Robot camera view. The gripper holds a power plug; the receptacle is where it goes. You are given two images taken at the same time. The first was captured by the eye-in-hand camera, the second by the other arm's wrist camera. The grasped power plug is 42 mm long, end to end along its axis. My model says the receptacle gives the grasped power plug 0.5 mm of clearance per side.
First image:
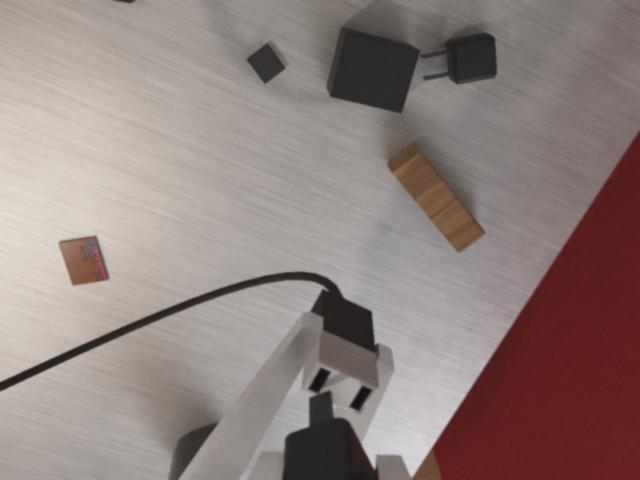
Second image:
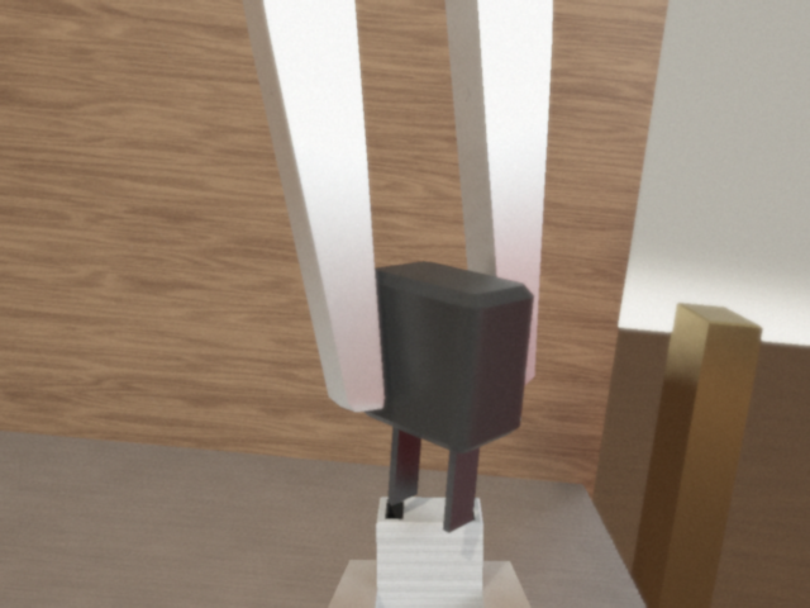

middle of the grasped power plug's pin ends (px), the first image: (329, 411)
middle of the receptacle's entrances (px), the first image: (340, 389)
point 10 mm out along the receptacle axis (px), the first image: (340, 411)
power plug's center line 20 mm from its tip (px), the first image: (332, 465)
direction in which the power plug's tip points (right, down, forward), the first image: [-0.02, -0.43, 0.90]
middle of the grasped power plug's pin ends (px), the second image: (429, 513)
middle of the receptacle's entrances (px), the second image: (429, 509)
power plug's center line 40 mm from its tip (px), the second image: (447, 288)
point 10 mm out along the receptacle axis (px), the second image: (429, 457)
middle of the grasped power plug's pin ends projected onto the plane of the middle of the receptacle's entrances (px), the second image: (429, 525)
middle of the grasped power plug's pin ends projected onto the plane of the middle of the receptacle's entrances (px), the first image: (329, 406)

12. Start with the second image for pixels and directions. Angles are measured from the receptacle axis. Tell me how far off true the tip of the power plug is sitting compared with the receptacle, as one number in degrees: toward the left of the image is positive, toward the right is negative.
4°

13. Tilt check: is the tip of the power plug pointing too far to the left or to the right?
left

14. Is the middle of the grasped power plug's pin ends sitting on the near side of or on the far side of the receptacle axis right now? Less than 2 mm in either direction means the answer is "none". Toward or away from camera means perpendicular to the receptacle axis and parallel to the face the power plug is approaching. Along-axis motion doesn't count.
near side

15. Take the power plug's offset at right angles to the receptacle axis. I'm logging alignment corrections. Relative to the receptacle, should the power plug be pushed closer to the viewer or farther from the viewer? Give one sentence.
It should be pushed farther from the viewer.

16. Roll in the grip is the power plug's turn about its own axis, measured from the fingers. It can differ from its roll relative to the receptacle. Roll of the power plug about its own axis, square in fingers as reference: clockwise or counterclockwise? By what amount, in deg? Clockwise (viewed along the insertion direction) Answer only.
counterclockwise, 23 degrees

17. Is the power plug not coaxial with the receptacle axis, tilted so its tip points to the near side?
no

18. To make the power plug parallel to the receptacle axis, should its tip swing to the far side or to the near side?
near side

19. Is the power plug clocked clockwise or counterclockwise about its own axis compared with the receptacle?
clockwise

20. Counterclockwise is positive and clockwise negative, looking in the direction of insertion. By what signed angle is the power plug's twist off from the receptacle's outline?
-41°

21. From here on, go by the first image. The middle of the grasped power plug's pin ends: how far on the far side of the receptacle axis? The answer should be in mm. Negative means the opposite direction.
5.7

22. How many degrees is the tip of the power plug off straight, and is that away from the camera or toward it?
3°, toward the camera

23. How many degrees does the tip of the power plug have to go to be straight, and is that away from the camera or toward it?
3°, away from the camera
